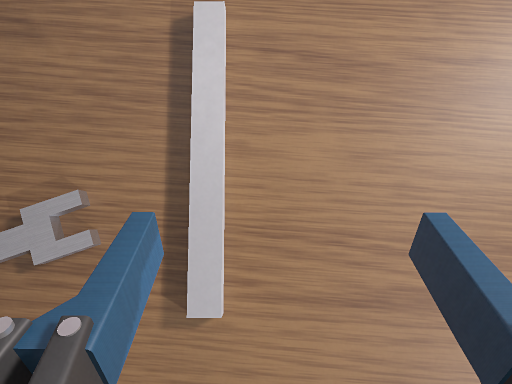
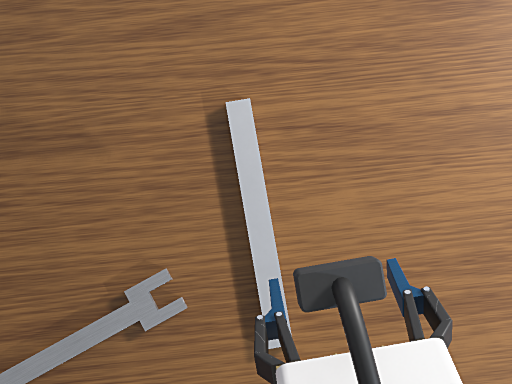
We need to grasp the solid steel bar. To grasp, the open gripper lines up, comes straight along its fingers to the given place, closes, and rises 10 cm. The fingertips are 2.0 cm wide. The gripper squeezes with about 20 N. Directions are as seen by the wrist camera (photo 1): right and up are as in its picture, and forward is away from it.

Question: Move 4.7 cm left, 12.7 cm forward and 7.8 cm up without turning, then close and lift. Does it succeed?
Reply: No

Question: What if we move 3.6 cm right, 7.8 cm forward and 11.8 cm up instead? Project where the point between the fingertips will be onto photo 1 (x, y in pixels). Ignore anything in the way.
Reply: (332, 22)

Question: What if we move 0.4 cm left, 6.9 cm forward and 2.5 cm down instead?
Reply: (268, 261)

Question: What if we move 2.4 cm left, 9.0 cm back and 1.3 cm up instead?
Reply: (74, 227)

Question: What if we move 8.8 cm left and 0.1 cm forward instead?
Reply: (43, 234)
